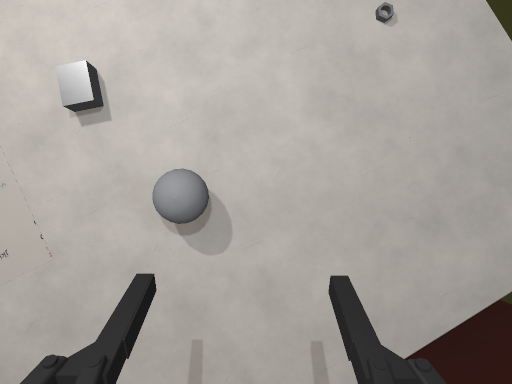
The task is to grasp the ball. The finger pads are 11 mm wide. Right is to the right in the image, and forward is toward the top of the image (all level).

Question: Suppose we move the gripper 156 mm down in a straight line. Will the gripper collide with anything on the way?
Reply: No
